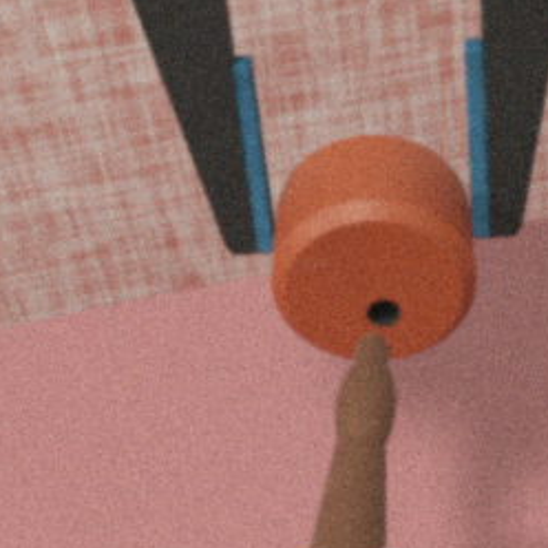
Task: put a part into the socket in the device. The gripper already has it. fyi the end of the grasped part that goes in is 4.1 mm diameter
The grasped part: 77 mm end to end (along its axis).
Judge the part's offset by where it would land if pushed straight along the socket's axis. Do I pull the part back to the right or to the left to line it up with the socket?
right

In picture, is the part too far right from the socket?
No

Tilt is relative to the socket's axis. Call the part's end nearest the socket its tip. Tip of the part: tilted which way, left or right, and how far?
4.3° to the right

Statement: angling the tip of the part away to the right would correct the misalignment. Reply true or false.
false

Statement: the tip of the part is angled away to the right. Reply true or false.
true

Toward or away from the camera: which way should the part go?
Away from the camera

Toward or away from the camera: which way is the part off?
Toward the camera

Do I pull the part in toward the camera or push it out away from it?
Push it out away from the camera, 3.0 mm.

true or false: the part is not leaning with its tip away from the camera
false

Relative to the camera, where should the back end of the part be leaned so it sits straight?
Away from the camera

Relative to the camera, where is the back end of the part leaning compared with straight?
Toward the camera
